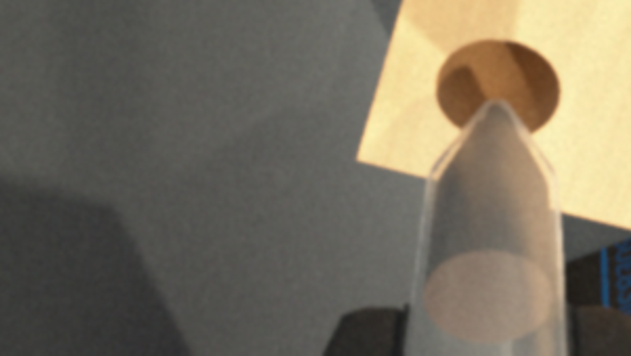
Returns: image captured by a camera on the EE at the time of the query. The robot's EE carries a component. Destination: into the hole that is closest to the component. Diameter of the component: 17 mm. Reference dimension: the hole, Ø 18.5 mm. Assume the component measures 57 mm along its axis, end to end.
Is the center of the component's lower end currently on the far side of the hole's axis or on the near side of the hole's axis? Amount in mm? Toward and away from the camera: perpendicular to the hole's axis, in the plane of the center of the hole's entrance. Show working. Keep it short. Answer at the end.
Tip at (496, 110), hole at (497, 91)
Gap along the axis ≈ 3.3 mm
Pushed straight in, it lands at (497, 95)
Its miss has a component of 4.5 px to the far side
Scale that way ≈ 5.57 px/mm
Offset = 4.5 / 5.57 = 0.8 mm
Answer: 0.8 mm to the far side
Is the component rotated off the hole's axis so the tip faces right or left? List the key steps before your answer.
Tip at (496, 110)
30 mm back along its center line: (488, 282)
If it were straight, that would be at (477, 282)
The difference has a component of 11.1 px right
At about 8.78 px/mm, that's 11.1 / 8.78 = 1.3 mm
Its back end leans asin(1.3 / 30) = 2° that way, so its tip points left
Answer: left
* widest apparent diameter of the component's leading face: 30 px
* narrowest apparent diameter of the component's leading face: 24 px
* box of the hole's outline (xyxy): [435, 38, 561, 141]
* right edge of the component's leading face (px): (510, 111)
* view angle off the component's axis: 39 deg
